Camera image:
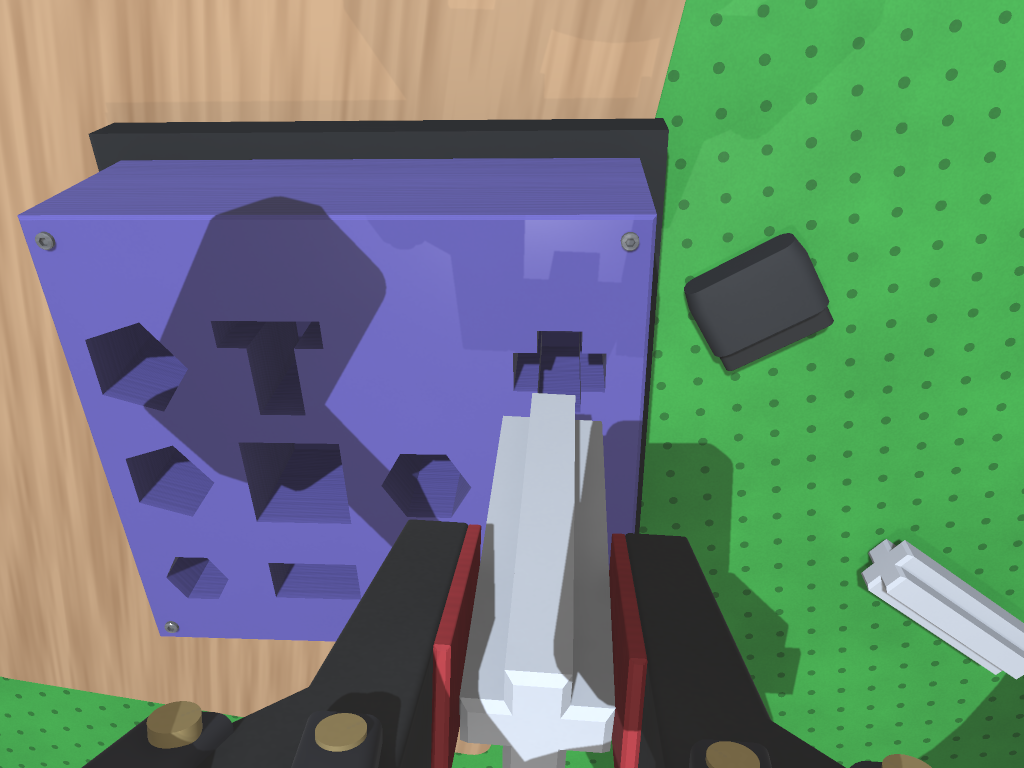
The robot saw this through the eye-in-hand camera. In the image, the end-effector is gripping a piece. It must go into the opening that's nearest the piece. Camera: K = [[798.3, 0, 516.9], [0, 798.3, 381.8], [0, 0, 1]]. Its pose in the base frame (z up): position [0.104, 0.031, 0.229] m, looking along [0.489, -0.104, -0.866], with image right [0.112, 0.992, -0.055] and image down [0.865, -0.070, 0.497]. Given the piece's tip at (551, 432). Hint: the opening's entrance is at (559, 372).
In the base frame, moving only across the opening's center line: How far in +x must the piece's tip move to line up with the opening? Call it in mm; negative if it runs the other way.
2
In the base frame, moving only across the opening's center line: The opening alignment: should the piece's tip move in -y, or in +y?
+y
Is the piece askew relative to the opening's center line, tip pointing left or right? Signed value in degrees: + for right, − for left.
0.7
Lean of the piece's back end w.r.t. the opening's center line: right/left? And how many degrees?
Left, 0.7°
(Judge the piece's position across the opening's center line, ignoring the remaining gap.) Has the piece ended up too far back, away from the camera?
No
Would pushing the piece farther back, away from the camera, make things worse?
No
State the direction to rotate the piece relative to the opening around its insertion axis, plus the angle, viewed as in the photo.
counterclockwise, 2.5°
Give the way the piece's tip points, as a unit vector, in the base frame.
[0.00, 0.01, -1.00]
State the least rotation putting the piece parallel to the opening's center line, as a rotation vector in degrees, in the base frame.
[-1, 0, 0]
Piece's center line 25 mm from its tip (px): (547, 509)
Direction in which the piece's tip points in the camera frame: [0.07, -0.50, 0.87]
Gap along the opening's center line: 28 mm
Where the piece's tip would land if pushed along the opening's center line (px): (553, 367)
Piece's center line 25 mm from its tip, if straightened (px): (549, 509)
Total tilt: 0.7°
